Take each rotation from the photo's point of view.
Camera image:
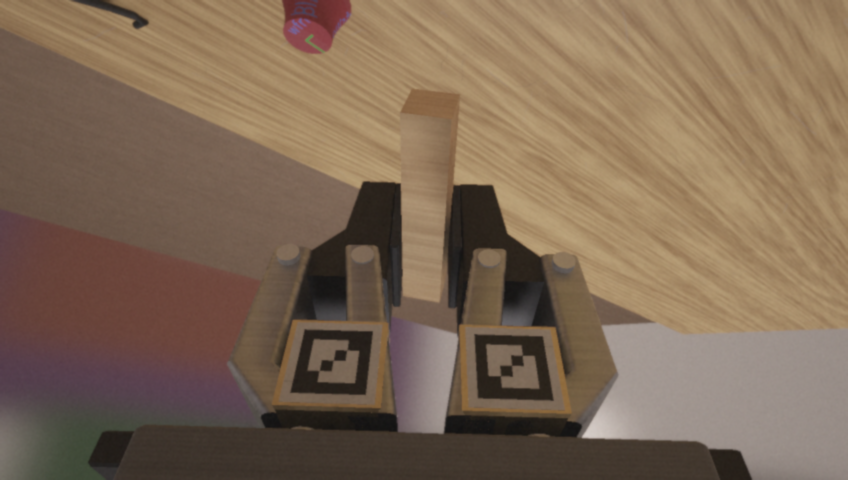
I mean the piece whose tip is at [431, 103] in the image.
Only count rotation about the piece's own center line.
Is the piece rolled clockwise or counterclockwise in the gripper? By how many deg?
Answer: 11° clockwise
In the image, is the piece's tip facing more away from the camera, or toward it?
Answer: toward
